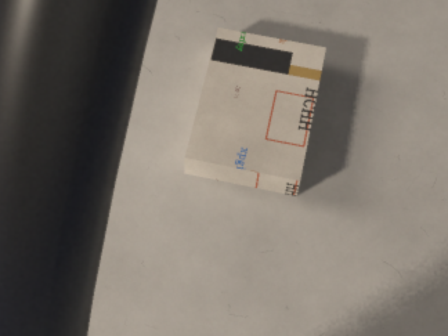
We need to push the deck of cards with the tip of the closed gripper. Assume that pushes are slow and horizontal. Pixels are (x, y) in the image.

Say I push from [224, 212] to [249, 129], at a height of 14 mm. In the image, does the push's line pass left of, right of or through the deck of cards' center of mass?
Through it

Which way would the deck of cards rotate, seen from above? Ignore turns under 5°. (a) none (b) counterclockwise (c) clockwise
a
